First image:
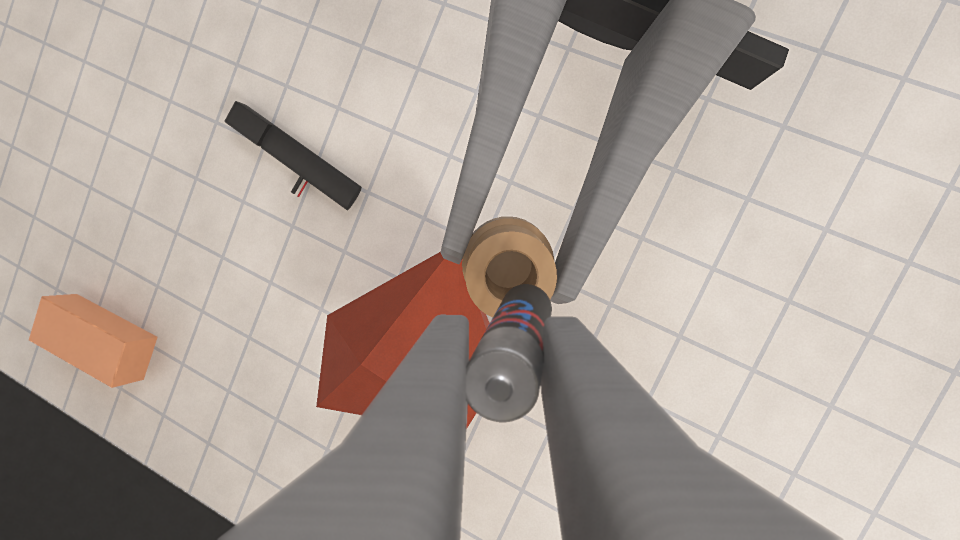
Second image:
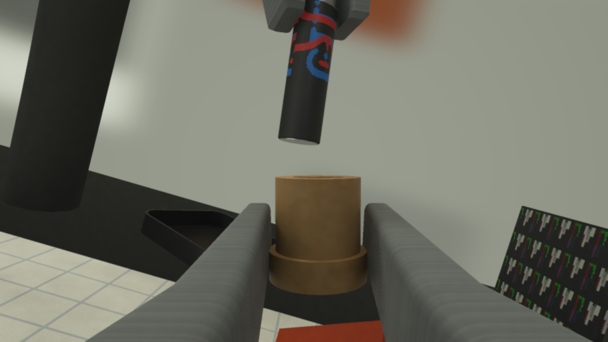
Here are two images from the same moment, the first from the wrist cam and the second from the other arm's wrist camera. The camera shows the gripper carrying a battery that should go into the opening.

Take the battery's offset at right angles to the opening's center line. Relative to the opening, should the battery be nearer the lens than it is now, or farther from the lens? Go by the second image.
Nearer
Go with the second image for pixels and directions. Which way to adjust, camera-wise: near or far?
Near.
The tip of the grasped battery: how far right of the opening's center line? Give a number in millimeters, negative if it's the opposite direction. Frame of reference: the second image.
-5
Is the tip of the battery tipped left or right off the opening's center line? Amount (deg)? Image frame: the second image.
left, 8°
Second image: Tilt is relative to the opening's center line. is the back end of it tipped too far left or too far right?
right
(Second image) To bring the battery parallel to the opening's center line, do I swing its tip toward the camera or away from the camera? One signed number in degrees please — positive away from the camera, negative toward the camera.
3
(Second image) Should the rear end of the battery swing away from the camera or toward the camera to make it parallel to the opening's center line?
toward
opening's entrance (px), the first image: [511, 277]
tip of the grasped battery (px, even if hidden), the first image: [526, 308]
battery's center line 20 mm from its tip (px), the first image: [517, 335]
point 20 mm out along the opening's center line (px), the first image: [515, 296]
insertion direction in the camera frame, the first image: [0.01, -0.17, 0.99]
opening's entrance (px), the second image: [317, 176]
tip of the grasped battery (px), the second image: [298, 142]
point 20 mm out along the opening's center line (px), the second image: [317, 92]
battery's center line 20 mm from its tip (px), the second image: [309, 62]
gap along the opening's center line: 8 mm
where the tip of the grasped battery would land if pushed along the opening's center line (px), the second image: [298, 176]
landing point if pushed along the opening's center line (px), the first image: [524, 299]
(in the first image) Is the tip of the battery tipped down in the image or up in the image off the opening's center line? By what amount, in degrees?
0°
